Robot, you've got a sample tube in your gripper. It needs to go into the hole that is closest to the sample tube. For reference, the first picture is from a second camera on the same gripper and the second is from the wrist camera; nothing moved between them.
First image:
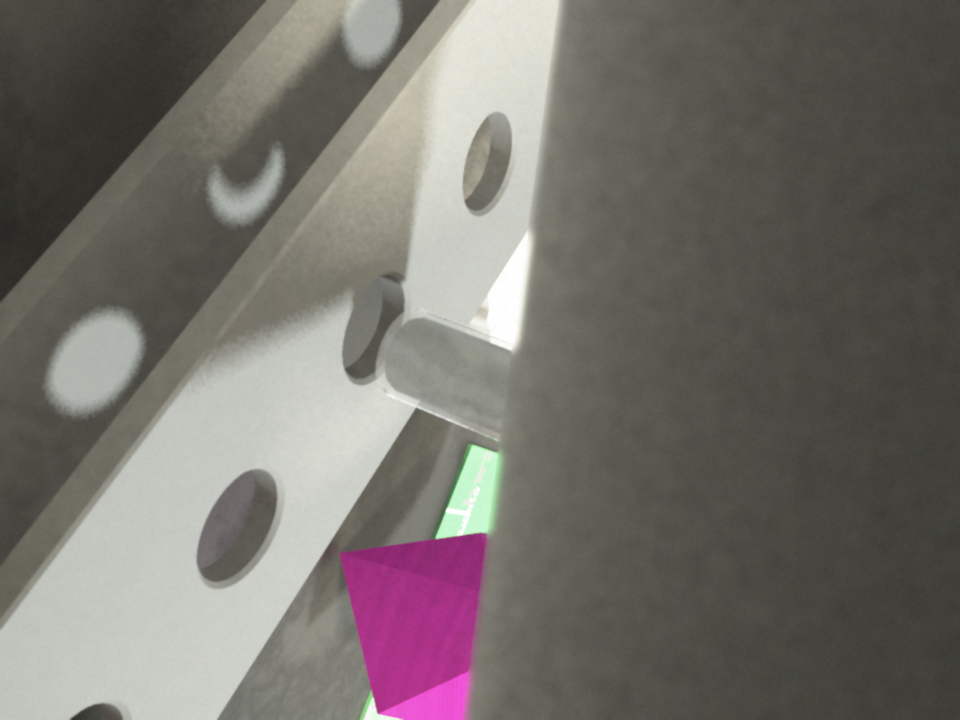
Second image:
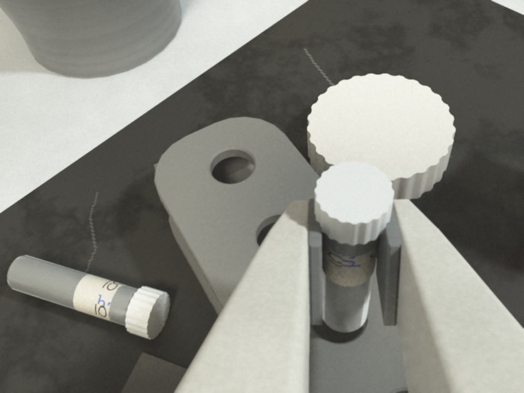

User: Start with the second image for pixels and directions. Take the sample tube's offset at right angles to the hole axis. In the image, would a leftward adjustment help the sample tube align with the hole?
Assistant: Yes
